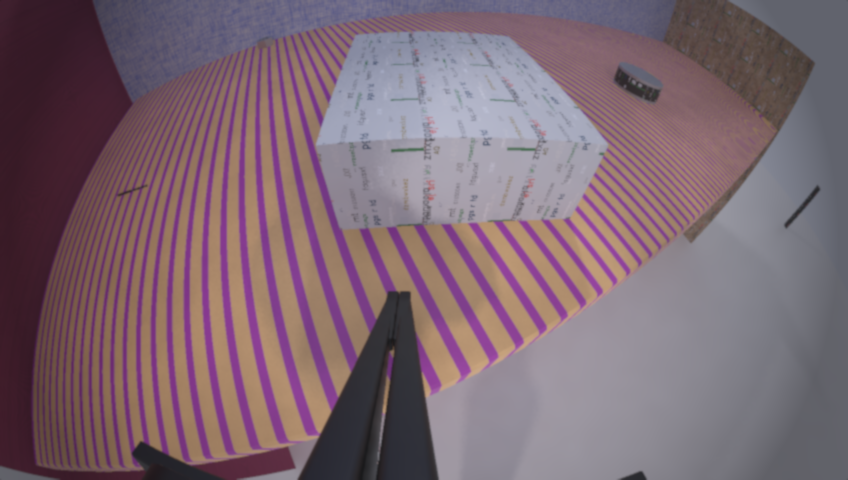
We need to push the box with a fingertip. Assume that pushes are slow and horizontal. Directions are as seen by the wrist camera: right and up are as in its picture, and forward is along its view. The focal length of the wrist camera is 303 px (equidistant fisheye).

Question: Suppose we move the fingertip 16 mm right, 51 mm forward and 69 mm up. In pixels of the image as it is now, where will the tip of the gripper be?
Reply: (429, 181)

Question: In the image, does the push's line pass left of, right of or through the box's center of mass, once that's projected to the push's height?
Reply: Through it

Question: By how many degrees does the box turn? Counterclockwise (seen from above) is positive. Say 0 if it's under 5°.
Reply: 0

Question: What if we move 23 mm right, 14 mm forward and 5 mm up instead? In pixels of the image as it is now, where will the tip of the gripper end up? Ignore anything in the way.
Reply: (442, 283)
